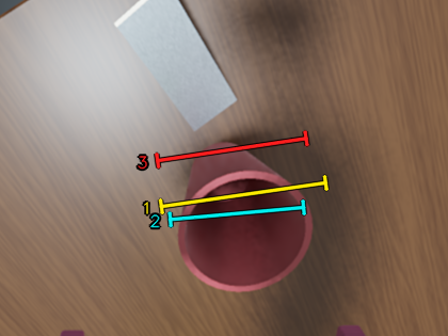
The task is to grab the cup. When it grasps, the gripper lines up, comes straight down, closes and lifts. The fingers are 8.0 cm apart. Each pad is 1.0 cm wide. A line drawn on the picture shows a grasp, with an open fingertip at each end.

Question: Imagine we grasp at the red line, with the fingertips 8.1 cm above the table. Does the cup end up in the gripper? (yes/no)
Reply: no
